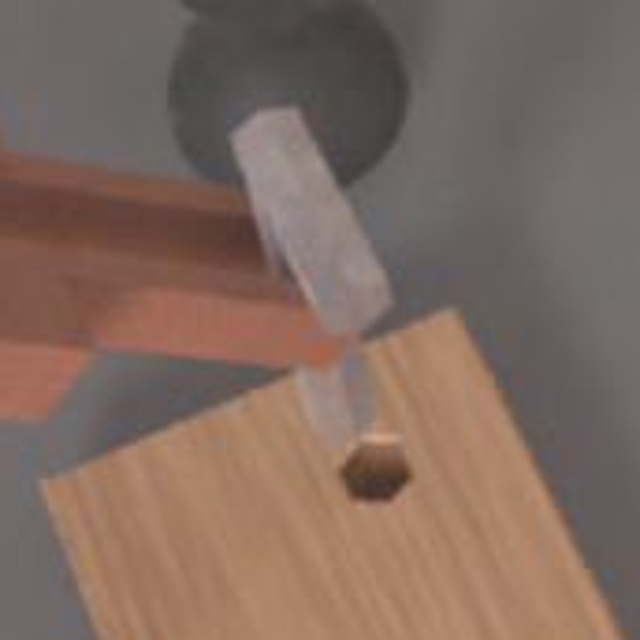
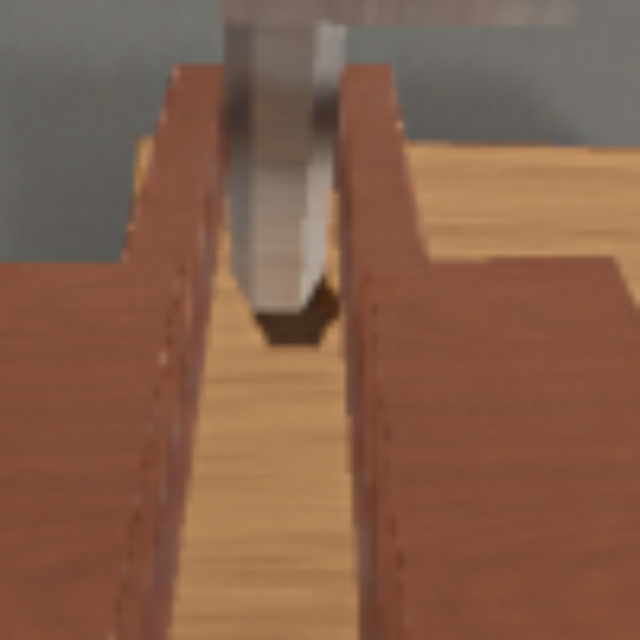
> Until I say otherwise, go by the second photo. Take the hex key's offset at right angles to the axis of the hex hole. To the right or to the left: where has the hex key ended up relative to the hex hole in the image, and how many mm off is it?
To the left, 1.8 mm
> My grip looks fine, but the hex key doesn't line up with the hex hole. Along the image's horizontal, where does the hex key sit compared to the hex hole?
To the left of it.
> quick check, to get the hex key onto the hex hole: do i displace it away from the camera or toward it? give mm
away from the camera, 2.3 mm
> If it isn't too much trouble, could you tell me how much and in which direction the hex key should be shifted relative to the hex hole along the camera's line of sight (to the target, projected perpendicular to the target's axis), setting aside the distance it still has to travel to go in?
2.3 mm away from the camera
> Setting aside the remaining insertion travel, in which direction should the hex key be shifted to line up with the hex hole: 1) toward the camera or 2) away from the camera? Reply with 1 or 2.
2
